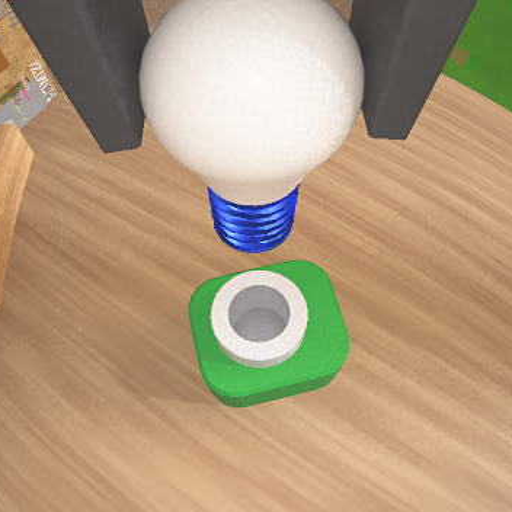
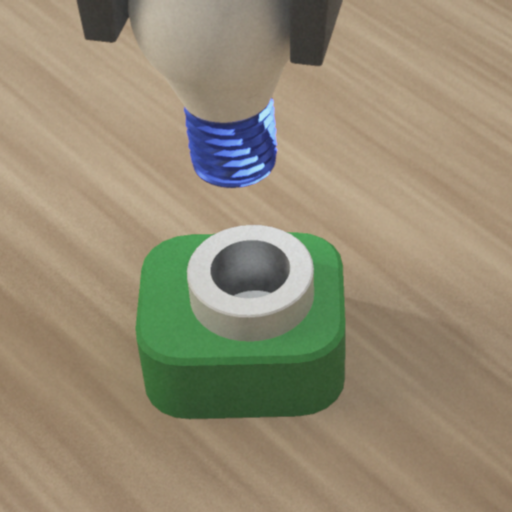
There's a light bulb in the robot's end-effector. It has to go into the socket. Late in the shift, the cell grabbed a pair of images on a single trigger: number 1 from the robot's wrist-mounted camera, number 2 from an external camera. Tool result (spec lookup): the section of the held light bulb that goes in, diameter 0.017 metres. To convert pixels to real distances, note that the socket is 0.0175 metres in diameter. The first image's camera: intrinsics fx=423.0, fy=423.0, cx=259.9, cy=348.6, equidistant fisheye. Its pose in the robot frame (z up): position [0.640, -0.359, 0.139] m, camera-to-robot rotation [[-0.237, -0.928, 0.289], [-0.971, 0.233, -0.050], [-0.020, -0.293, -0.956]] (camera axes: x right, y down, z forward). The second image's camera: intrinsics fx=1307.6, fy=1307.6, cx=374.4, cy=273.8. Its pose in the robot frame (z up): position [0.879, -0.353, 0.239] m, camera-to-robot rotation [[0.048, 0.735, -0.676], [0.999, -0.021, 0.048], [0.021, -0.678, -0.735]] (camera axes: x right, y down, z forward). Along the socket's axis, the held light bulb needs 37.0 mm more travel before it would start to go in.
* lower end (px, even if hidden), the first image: [253, 220]
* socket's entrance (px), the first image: [259, 312]
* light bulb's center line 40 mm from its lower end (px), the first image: [251, 59]
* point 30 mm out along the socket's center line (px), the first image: [255, 261]
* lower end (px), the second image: [234, 161]
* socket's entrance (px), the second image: [250, 268]
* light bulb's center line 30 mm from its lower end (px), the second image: [220, 35]
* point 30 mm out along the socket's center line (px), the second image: [243, 167]
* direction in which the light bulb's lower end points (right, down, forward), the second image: [0.00, 0.69, 0.73]
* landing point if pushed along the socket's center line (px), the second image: [244, 288]
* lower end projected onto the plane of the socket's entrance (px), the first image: [258, 293]
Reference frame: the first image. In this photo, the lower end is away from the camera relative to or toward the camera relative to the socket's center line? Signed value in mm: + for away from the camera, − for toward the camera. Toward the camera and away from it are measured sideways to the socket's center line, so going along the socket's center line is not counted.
6
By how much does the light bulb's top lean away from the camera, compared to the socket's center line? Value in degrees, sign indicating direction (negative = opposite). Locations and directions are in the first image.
0
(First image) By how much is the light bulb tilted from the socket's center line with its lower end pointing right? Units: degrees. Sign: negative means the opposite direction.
-1
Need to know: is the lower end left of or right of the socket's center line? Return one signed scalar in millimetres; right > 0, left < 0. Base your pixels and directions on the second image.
-2
